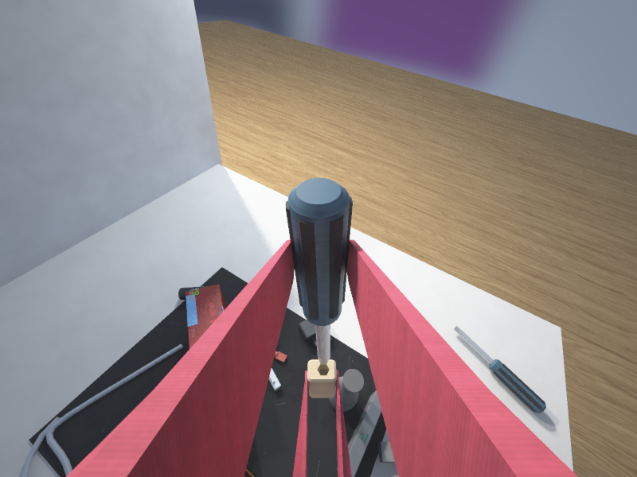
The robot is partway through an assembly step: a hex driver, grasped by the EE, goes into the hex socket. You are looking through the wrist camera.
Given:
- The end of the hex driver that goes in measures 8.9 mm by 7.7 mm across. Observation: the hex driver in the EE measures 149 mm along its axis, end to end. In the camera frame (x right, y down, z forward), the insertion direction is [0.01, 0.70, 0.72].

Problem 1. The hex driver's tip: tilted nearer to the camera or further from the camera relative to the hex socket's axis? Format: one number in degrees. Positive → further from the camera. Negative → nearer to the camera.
0
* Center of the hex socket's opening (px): [323, 369]
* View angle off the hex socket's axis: 18°
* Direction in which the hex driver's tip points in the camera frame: [0.03, 0.70, 0.72]
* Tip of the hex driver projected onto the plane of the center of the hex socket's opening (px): [323, 366]
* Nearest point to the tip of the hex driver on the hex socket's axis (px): [323, 361]
